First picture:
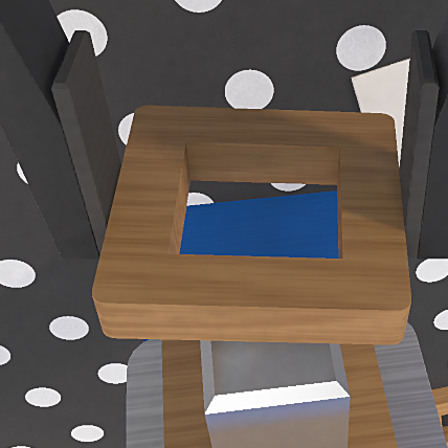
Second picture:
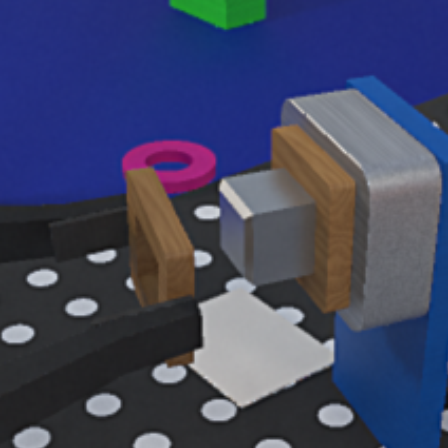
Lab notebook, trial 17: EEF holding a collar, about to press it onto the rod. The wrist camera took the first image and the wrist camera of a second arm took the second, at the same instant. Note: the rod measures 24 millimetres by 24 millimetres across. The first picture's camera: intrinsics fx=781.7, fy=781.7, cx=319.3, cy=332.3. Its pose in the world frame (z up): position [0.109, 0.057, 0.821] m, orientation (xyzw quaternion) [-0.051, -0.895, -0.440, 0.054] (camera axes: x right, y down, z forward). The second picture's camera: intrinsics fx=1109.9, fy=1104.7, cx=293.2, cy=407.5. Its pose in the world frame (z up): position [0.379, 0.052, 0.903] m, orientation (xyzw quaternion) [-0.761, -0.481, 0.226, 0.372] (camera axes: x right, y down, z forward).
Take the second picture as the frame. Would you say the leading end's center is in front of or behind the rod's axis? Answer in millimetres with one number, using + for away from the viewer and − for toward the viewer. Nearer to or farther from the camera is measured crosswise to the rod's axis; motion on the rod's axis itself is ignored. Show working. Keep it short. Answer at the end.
The second picture: leading end at [173, 265], rod at [232, 233]
The first picture: leading end at [260, 234], rod at [269, 340]
Let g be the gap along the axis, d the offset away from the second picture's camera, and s the offset downward in the second picture
s ≈ 5.8 mm
In the second picture it looks 18.8 mm out along the axis: 0.95 g + 0.3 d = 18.8
In the first picture it looks 0.0 mm across the axis (right is positive): 0.83 d - 0.55 s = 0.0
Solving: g = 18.6 mm, d = 3.8 mm
Answer: 3.8
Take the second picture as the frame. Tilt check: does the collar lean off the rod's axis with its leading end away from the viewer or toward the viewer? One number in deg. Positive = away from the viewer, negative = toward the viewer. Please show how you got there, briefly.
If it were straight, the collar would be seen about 76° from end-on
It's seen about 78° from end-on
Its tail end leans 78 - 76 = 2° away from the viewer, so its leading end points toward the viewer
Answer: -2
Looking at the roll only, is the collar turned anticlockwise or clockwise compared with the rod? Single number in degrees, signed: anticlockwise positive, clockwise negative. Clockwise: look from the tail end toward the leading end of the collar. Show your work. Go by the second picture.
Across its leading end, its midline runs from [172, 205] to [174, 319]
Matched to the rod, that would run from [169, 200] to [177, 325]
So it's rolled about 8° clockwise
Answer: -8
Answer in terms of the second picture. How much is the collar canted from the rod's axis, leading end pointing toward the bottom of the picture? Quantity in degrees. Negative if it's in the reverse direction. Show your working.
Leading end at [173, 265]
10 mm back along its center line: [140, 271]
If it were straight, that would be at [141, 272]
The difference has a component of 0.8 px toward the top of the picture
At about 3.43 px/mm, that's 0.8 / 3.43 = 0.2 mm
Its tail end leans asin(0.2 / 10) = 1° that way, so its leading end points toward the bottom of the picture
Answer: 1
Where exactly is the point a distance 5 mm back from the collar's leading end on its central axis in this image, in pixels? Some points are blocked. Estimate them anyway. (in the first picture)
[260, 211]
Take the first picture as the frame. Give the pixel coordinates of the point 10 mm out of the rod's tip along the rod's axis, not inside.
[266, 302]
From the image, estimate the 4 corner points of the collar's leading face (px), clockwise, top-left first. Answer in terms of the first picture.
[142, 143], [388, 151], [405, 346], [99, 339]
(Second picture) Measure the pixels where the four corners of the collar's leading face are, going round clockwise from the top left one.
[152, 163], [195, 251], [194, 366], [155, 277]
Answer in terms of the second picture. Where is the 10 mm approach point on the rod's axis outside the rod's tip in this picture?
[200, 239]
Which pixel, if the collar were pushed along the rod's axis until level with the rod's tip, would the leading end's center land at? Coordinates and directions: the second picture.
[232, 253]
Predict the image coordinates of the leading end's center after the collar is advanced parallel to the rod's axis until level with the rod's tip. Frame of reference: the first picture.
[267, 309]
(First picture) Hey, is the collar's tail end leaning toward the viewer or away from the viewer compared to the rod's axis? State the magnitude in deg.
0°
